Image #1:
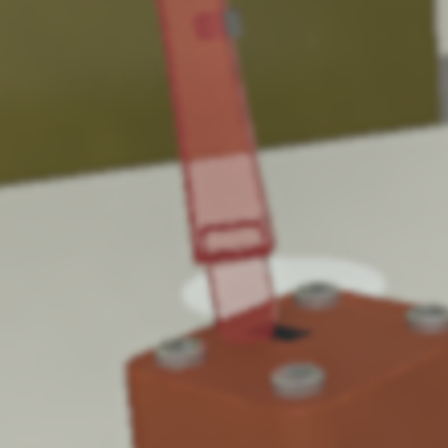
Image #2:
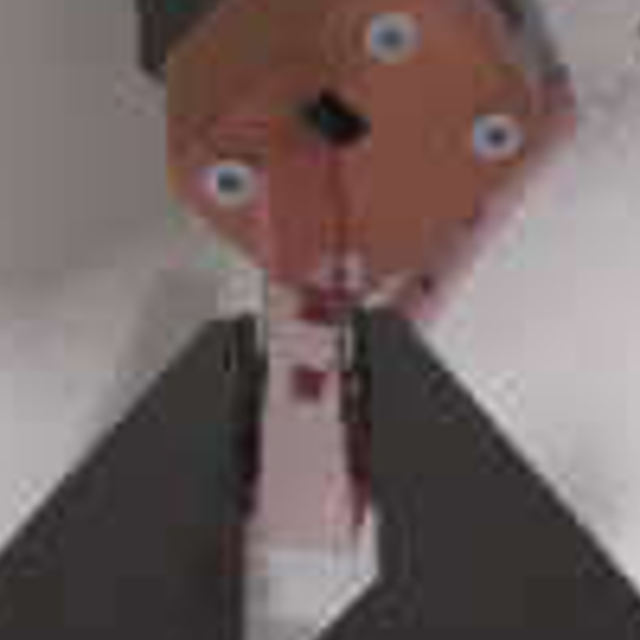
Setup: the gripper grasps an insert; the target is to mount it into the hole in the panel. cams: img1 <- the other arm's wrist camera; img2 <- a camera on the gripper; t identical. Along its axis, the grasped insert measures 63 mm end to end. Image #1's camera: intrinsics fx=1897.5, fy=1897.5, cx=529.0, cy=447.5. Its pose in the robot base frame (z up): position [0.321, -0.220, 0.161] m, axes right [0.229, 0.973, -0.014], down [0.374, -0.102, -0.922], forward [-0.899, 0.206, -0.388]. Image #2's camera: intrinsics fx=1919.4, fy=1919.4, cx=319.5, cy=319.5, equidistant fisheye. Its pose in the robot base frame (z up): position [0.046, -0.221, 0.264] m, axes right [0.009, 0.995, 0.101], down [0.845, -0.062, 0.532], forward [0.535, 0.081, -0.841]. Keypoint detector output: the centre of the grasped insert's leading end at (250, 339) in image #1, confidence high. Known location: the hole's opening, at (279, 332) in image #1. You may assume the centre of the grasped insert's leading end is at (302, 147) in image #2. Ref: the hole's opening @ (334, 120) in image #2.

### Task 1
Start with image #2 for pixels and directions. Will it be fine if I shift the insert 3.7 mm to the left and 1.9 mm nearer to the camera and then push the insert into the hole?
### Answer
Not yet. That move goes the wrong way. Tilt the insert's back end 4 degrees to the right and 4 degrees further from the camera, pivoting on its leading end. Twist it 35 degrees clockwise, as seen from its back end. Shift the insert 3.7 mm to the right and 1.9 mm nearer to the camera. Then push it straight in.
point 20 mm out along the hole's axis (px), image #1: (266, 147)
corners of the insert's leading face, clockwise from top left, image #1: (232, 337), (272, 333), (269, 340), (228, 345)
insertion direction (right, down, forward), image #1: [0.01, 0.92, 0.39]
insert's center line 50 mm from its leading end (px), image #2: (305, 415)
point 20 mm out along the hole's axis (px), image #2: (358, 219)
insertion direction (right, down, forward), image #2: [-0.10, -0.53, 0.84]
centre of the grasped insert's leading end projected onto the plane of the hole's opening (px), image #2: (302, 145)
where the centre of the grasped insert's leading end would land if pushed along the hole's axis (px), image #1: (251, 343)

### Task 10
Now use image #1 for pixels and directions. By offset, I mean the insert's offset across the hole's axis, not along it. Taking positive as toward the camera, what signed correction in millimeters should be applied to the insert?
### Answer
-2.8 mm

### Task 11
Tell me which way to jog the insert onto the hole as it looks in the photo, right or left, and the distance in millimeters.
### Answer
Right, 3.0 millimeters
